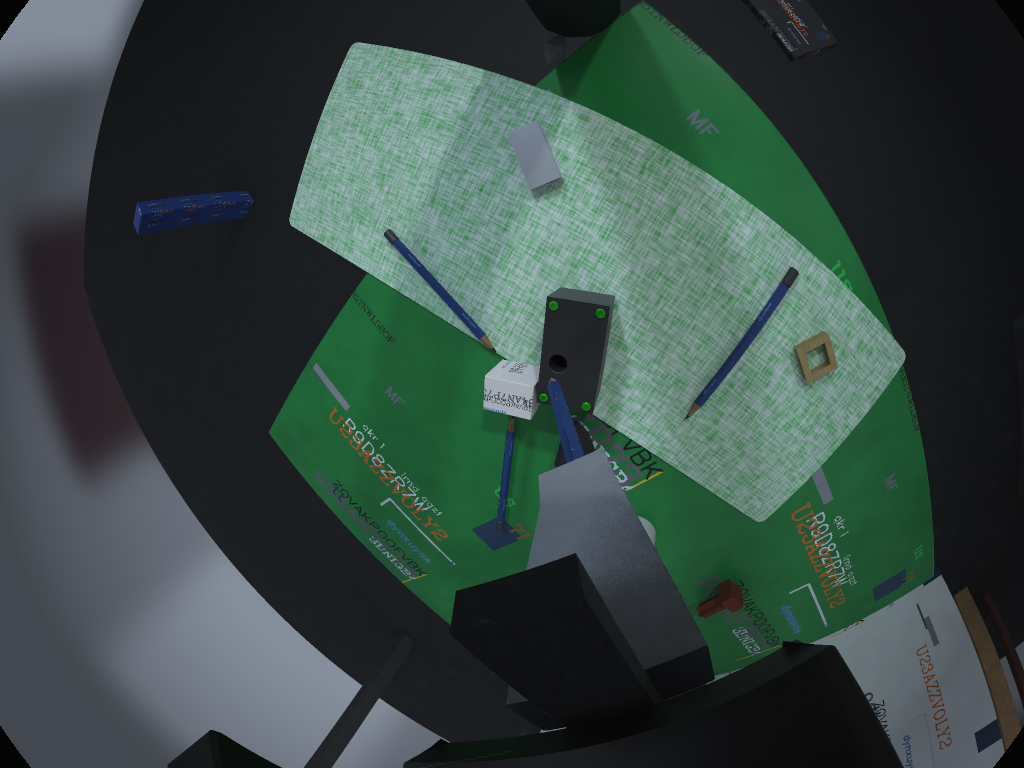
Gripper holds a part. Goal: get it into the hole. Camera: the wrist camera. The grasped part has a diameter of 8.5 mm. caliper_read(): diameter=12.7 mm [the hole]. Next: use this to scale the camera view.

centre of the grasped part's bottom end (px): (551, 377)
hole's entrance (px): (557, 364)
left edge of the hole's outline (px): (548, 362)
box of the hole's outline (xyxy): [548, 355, 566, 372]
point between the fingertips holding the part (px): (584, 491)
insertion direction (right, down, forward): [0.33, -0.37, 0.87]
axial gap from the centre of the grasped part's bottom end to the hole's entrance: 22 mm
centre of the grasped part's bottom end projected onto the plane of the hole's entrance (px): (558, 366)
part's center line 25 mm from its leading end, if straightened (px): (541, 393)

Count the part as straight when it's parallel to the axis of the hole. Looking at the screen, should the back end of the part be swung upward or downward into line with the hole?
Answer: downward

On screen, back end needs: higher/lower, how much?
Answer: Lower, 4°

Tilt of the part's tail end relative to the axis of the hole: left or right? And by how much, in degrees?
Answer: 19° right

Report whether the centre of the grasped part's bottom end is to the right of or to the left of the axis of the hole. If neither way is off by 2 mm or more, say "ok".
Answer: ok
